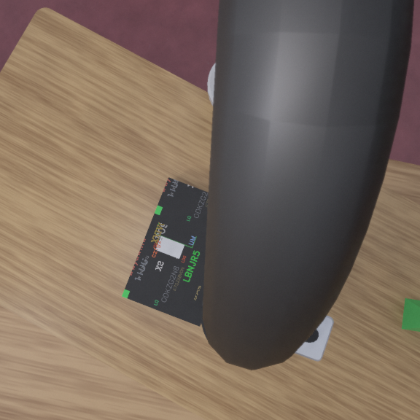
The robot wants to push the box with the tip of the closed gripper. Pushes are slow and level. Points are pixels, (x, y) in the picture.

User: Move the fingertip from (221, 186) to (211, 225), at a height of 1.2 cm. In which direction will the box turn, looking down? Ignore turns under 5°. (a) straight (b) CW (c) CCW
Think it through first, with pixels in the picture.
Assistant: In the picture, it goes mostly down.
The center of mass is at (184, 250).
The push's line passes right of the center of mass.
Pushing down, right of the center of mass, turns it clockwise.
Answer: b
